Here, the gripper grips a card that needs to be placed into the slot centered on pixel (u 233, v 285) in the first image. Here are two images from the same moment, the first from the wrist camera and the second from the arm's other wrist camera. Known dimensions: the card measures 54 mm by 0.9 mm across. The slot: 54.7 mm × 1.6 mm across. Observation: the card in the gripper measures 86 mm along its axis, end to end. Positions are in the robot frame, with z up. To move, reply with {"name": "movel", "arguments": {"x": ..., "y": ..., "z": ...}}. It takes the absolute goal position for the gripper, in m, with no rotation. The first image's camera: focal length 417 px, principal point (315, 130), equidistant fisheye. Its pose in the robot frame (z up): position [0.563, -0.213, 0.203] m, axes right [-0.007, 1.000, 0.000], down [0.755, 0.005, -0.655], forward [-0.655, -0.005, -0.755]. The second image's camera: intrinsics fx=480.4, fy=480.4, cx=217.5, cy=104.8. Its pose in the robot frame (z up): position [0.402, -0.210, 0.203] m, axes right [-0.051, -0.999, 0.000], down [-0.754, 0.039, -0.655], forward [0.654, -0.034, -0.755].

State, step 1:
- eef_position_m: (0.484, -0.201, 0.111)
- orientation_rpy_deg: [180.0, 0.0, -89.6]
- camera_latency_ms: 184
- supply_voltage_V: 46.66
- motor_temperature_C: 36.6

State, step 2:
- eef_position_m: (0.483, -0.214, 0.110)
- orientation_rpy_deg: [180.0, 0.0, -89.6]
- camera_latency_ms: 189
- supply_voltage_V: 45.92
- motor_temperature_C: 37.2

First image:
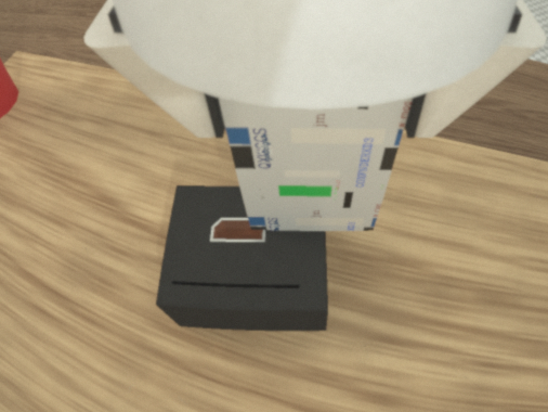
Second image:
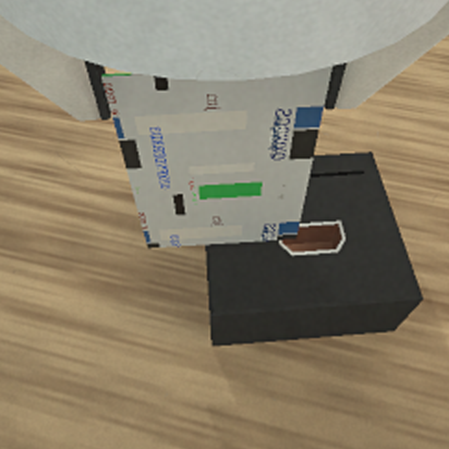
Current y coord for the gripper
-0.214 m

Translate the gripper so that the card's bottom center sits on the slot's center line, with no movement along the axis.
{"name": "movel", "arguments": {"x": 0.510, "y": -0.246, "z": 0.110}}
